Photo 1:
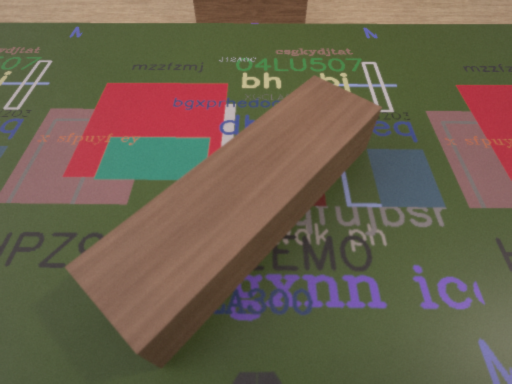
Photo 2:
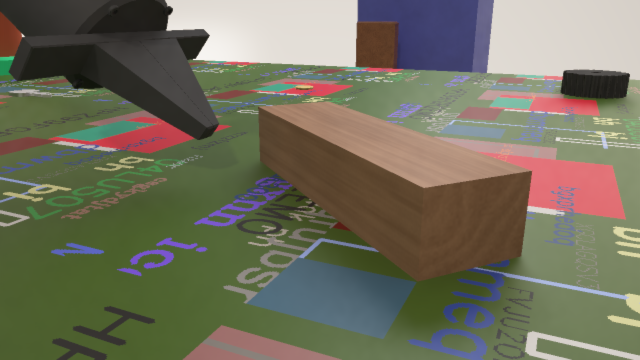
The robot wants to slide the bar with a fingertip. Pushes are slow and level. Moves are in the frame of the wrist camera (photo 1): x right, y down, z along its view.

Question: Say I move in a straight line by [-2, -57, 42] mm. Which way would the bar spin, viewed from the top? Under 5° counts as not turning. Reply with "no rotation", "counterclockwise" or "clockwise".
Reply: clockwise

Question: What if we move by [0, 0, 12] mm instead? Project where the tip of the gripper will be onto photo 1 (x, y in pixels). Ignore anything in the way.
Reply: [256, 358]

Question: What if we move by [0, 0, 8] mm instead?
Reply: [256, 366]
